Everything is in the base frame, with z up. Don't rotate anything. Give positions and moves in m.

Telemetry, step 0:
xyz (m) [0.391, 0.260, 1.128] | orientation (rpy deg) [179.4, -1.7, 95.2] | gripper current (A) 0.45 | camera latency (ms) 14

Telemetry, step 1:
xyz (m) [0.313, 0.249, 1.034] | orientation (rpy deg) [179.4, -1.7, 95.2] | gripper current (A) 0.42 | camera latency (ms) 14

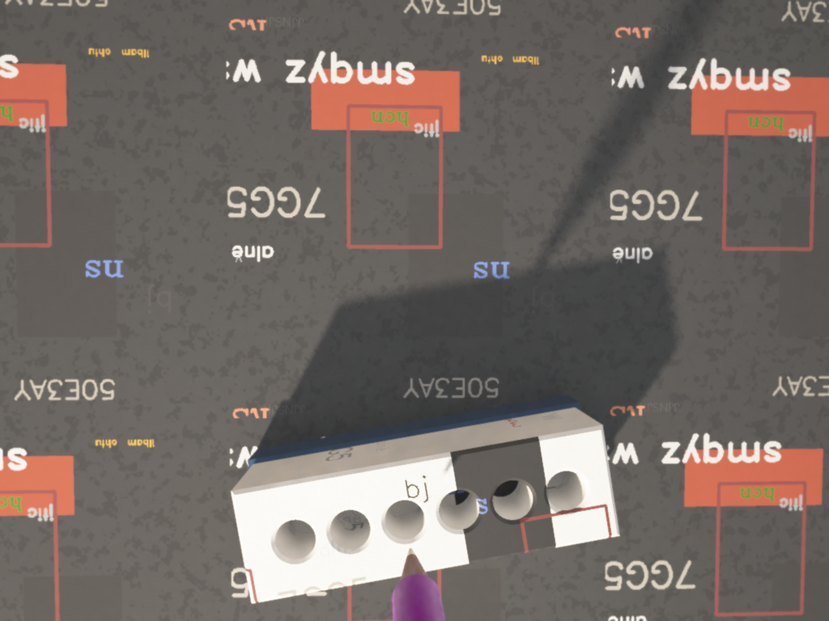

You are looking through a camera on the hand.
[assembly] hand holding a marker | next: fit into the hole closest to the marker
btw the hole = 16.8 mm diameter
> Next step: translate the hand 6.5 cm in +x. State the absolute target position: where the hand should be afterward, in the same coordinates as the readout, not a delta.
[0.378, 0.249, 1.034]

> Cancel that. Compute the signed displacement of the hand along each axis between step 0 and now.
[-0.078, -0.011, -0.094]
